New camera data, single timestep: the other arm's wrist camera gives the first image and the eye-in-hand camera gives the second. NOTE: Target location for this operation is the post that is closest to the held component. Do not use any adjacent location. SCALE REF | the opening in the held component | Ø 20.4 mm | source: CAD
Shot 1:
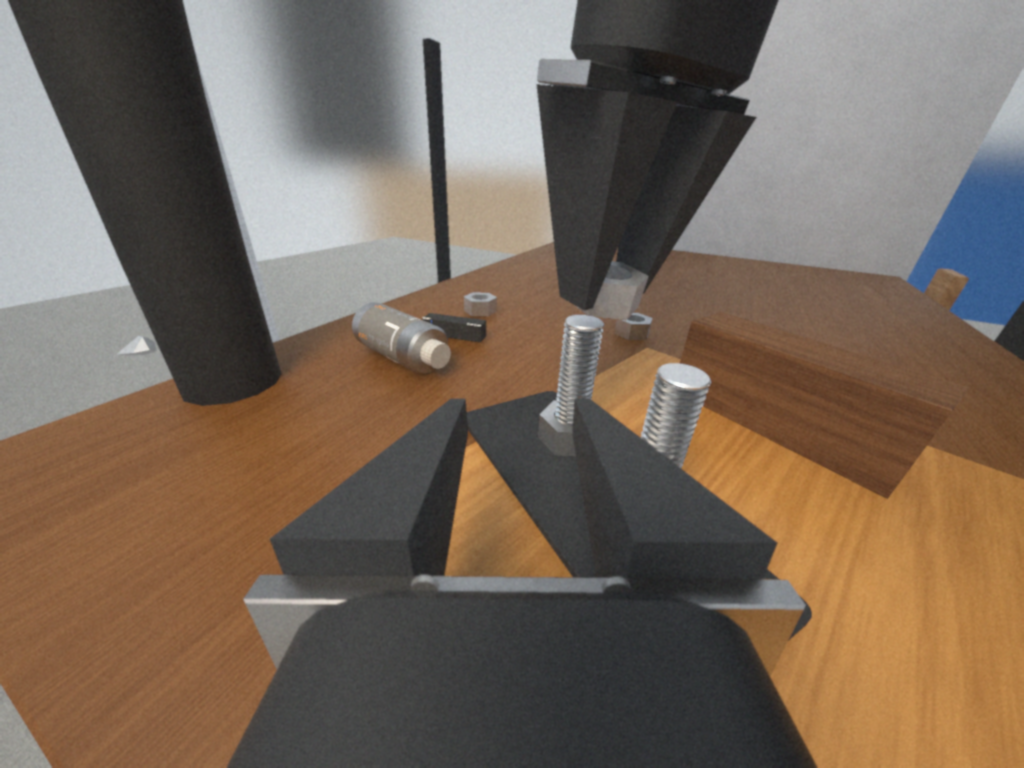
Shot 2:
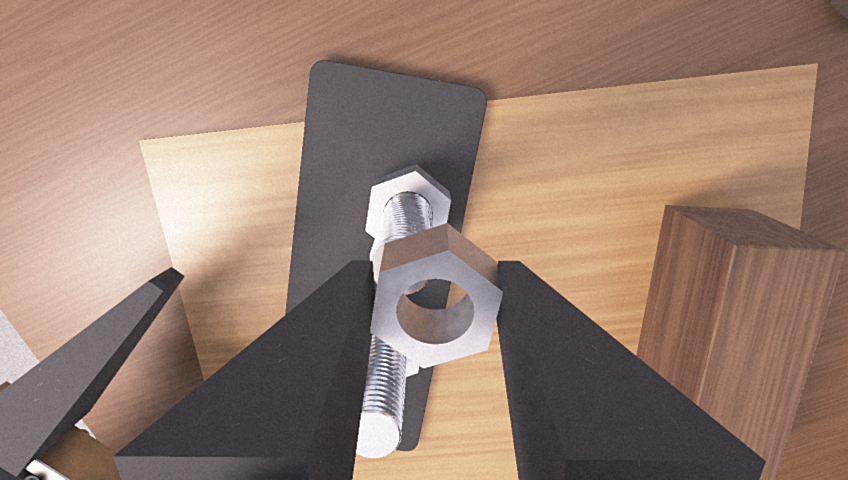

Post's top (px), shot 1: [584, 321]
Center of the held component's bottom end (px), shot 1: [602, 304]
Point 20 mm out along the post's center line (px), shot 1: [589, 281]
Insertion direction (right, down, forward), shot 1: [-0.03, 0.87, 0.50]
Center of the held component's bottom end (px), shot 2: [435, 280]
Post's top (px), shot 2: [401, 266]
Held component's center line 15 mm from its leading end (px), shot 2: [435, 308]
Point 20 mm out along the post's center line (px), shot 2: [397, 292]
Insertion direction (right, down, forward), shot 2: [0.01, -0.31, 0.95]
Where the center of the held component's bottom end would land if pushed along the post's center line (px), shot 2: [434, 270]
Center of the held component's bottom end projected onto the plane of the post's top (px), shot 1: [599, 318]
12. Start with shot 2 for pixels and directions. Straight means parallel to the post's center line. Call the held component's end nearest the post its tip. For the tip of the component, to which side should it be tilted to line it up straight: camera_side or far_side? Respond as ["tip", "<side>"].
["tip", "far_side"]
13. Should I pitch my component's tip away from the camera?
Yes.
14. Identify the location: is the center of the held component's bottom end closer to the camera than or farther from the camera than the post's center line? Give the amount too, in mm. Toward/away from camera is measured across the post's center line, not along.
Farther, 0.9 mm
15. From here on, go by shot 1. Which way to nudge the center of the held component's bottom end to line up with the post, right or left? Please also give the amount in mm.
Left, 7.5 mm
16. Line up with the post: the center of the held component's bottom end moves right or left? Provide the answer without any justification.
Left
